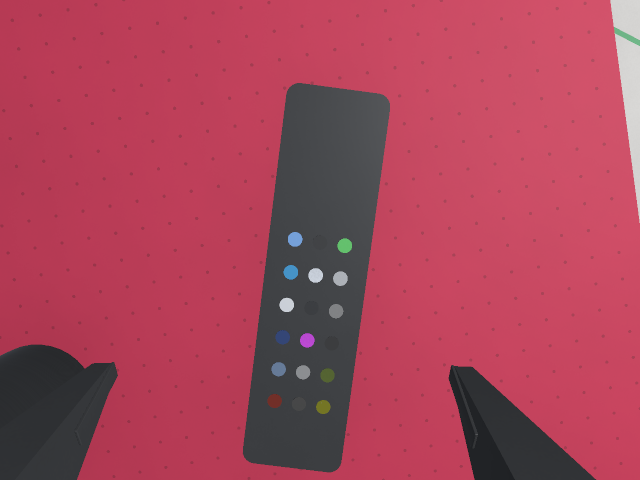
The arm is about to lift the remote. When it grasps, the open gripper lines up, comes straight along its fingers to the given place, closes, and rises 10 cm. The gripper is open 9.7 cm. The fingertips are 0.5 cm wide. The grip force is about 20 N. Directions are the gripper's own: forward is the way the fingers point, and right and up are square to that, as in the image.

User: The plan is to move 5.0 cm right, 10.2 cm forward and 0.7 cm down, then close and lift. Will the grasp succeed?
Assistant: No

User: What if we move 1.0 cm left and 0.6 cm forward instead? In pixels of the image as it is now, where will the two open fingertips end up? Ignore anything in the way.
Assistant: (90, 354) and (411, 357)

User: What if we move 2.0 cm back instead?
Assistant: (85, 426) and (469, 429)

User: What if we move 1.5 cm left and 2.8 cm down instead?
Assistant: (85, 432) and (389, 434)

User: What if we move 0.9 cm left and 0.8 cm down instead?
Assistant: (93, 389) and (417, 391)
